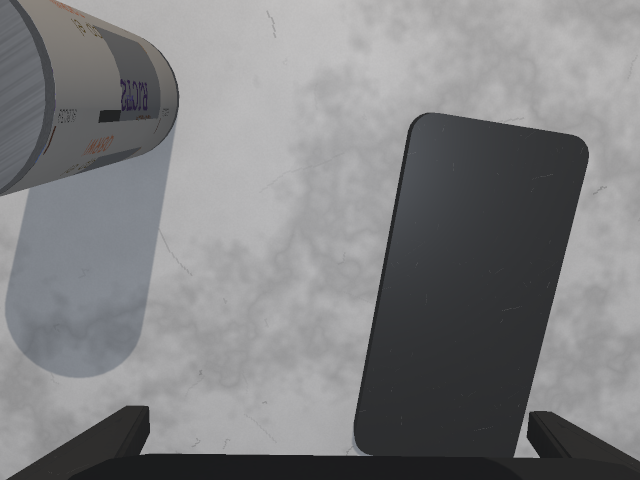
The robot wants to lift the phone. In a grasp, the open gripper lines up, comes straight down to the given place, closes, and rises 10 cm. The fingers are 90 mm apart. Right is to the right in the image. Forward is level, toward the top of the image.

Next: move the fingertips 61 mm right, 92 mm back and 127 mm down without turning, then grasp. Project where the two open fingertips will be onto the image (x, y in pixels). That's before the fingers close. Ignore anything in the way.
[357, 457] and [542, 459]

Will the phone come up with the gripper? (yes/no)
no

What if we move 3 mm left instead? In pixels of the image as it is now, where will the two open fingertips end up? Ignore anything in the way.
[135, 419] and [513, 424]

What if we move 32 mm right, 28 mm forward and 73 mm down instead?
[292, 237] and [549, 242]
